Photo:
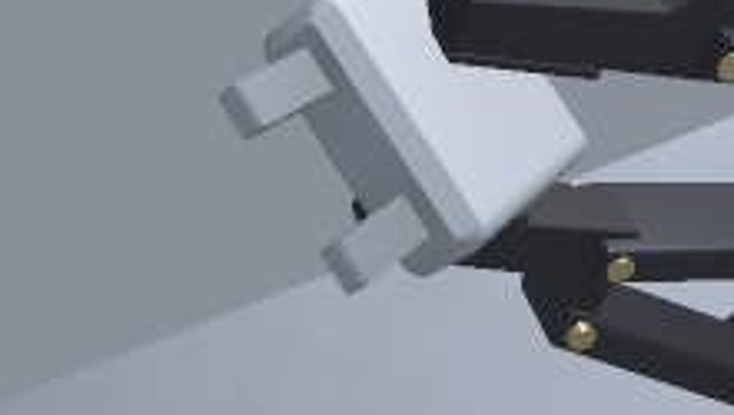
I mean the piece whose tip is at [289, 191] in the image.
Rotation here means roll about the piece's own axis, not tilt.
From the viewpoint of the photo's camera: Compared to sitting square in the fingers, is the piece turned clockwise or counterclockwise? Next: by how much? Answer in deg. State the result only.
30 degrees clockwise
